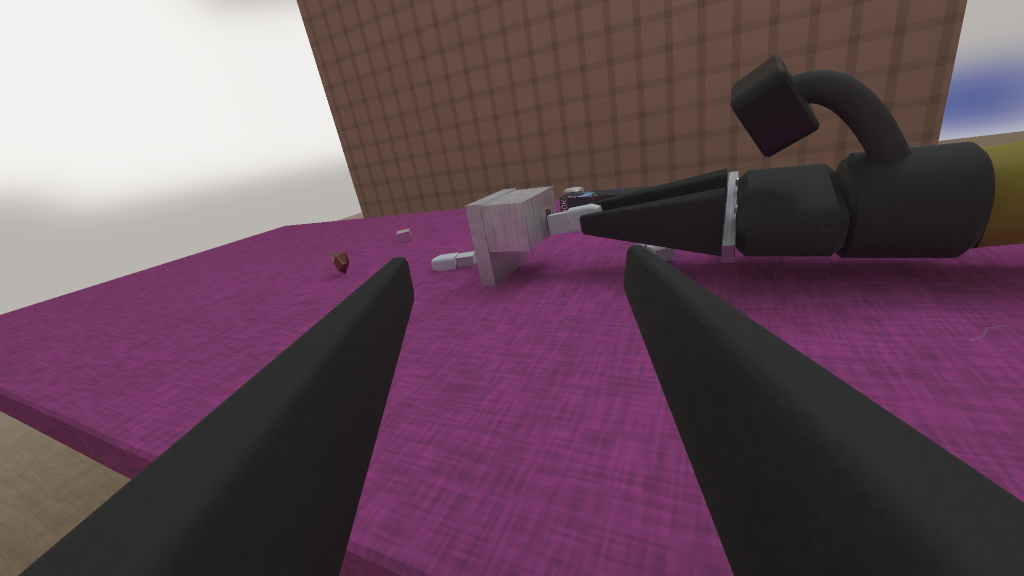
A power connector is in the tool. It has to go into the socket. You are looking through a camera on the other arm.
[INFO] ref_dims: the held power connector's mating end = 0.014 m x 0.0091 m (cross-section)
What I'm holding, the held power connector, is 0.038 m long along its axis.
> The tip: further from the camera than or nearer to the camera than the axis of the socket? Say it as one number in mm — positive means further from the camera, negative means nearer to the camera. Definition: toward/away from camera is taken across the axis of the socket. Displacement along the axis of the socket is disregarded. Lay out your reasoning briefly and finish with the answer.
Tip at (550, 224), socket at (548, 217)
Gap along the axis ≈ 2.0 mm
Pushed straight in, it lands at (548, 224)
Its miss has a component of 0.9 px nearer to the camera
Scale that way ≈ 0.55 px/mm
Offset = 0.9 / 0.55 = 1.6 mm
Answer: -1.6

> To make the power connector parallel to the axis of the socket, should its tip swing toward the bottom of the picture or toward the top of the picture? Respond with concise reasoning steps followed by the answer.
Tip at (550, 224)
20 mm back along its center line: (576, 219)
If it were straight, that would be at (576, 222)
The difference has a component of 3.4 px toward the top of the picture
At about 1.43 px/mm, that's 3.4 / 1.43 = 2.4 mm
Its rear end leans asin(2.4 / 20) = 7° that way, so its tip points toward the bottom of the picture
Answer: up

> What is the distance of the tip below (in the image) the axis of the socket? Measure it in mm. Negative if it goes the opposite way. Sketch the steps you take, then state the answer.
Tip at (550, 224), socket at (548, 217)
Gap along the axis ≈ 2.0 mm
Pushed straight in, it lands at (548, 224)
Its miss has a component of 6.6 px toward the bottom of the picture
Scale that way ≈ 1.37 px/mm
Offset = 6.6 / 1.37 = 4.8 mm
Answer: 4.8
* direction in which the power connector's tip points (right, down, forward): [-0.86, 0.09, 0.51]
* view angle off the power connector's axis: 67°
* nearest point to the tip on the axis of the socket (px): (551, 217)
